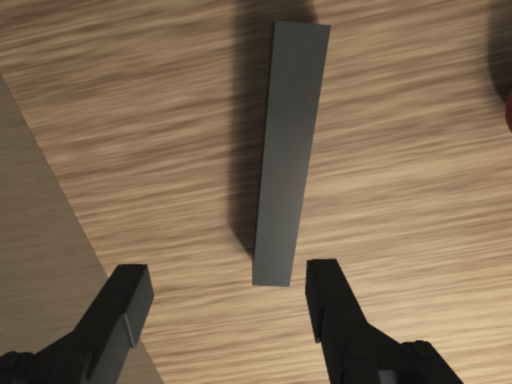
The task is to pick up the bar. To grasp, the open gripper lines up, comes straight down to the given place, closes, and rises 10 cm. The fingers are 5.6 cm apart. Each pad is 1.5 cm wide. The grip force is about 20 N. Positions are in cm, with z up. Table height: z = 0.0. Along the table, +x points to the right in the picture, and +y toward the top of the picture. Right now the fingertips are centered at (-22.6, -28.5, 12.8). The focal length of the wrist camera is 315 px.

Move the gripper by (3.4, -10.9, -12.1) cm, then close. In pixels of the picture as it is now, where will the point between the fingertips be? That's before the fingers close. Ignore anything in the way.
(281, 278)

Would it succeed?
No
